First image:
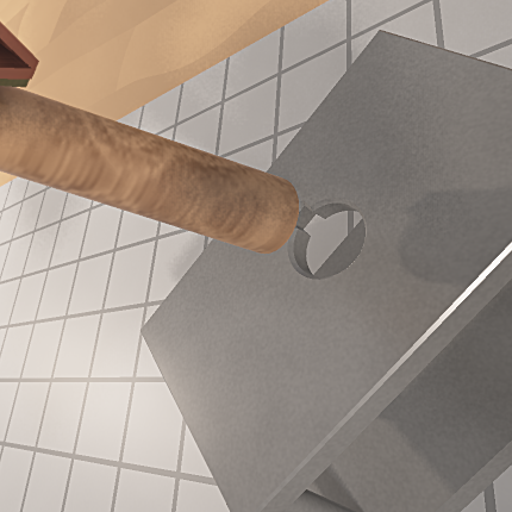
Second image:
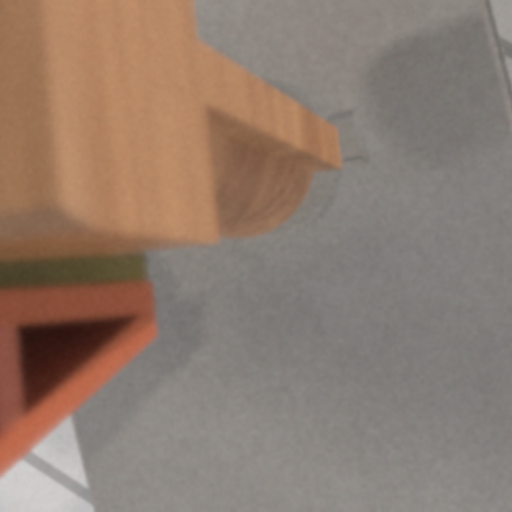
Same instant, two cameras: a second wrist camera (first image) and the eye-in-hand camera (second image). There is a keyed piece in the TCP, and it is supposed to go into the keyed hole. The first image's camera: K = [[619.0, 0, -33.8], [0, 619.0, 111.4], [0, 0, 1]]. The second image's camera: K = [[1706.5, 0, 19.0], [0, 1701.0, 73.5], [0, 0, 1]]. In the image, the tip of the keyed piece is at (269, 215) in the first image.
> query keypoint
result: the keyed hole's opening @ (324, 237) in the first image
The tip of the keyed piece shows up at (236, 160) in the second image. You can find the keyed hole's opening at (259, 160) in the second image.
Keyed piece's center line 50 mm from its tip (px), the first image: (7, 128)
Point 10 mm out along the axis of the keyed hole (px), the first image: (283, 214)
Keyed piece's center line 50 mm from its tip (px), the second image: (81, 105)
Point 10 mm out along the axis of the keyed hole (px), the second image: (243, 172)
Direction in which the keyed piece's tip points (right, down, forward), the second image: [0.31, 0.12, 0.94]
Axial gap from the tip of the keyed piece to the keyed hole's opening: 12.2 mm
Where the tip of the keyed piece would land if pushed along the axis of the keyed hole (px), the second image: (256, 146)
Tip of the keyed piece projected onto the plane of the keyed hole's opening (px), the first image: (319, 243)
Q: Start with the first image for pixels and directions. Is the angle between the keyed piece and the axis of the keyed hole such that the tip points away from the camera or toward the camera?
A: Toward
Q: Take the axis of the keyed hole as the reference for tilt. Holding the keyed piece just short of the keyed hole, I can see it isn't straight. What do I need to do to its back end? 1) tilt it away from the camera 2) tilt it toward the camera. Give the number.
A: 2
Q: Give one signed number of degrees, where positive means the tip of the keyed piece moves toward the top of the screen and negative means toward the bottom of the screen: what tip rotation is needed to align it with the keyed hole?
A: -10
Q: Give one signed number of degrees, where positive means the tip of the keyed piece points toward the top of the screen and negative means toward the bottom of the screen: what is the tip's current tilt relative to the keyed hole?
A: 10
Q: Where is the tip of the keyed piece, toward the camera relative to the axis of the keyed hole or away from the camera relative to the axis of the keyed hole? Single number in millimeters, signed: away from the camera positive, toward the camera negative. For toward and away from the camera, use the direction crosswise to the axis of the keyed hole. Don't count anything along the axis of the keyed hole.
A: +0.2
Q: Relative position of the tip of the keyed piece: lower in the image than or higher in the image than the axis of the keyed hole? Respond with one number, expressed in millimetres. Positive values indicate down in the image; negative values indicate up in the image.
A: +1.4
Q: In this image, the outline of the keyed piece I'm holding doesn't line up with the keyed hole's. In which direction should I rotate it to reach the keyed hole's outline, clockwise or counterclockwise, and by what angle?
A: Counterclockwise, 6°.
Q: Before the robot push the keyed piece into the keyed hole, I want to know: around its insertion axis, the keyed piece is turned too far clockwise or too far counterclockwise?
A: Too far clockwise
